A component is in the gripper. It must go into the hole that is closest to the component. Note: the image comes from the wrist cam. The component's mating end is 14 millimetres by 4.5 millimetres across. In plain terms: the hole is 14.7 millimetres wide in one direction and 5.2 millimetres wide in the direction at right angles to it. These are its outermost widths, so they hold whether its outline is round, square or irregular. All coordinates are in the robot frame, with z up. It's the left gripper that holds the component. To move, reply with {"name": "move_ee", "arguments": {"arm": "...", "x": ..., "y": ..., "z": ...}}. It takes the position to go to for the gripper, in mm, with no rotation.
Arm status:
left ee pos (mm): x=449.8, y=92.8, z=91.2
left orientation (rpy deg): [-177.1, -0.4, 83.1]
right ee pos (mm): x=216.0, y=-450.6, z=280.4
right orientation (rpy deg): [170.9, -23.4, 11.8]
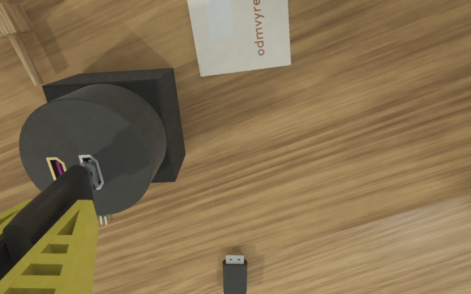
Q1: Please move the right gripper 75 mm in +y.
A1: {"name": "move_ee", "arguments": {"arm": "right", "x": 216.0, "y": -375.6, "z": 280.4}}

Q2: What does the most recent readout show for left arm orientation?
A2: [-177.1, -0.4, 83.1]
